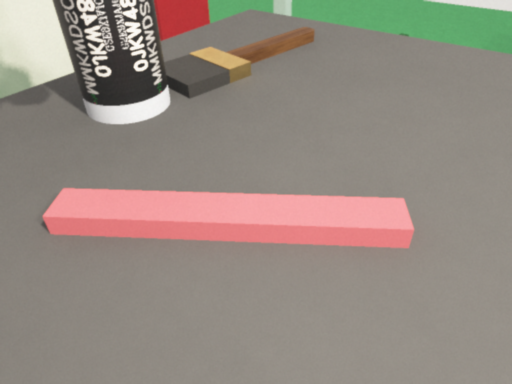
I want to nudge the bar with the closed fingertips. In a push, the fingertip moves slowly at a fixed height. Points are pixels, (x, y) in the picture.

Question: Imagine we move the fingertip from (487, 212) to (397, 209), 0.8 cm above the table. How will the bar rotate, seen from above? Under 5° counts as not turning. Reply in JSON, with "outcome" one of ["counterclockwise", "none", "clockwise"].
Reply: {"outcome": "none"}
